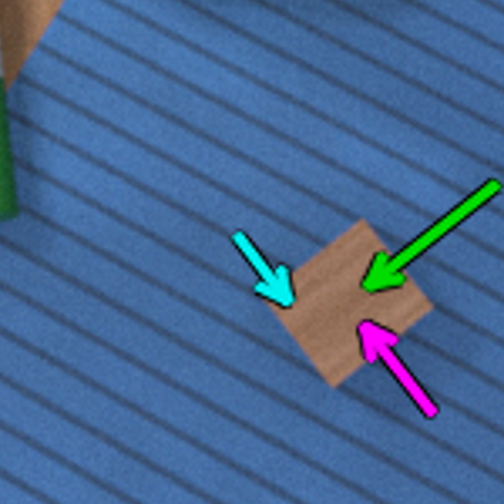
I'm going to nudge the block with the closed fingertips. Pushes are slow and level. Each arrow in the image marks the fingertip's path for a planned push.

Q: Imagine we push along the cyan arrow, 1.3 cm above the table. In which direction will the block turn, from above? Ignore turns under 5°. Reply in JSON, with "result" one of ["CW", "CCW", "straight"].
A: {"result": "CCW"}
